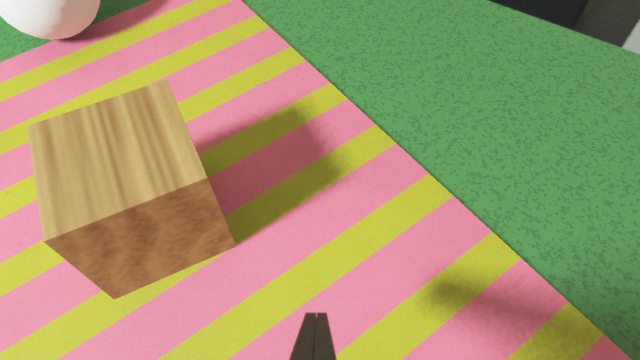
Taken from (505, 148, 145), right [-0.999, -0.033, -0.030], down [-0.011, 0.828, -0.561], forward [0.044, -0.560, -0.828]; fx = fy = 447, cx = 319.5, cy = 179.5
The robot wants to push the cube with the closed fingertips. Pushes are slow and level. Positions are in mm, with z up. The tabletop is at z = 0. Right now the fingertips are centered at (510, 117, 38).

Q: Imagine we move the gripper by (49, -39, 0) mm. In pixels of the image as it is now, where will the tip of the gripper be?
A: (153, 187)

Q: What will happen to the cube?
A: It slides along with almost no turn.

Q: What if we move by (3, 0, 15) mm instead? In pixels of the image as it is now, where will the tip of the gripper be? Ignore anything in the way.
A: (301, 305)

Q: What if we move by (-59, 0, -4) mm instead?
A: (565, 337)
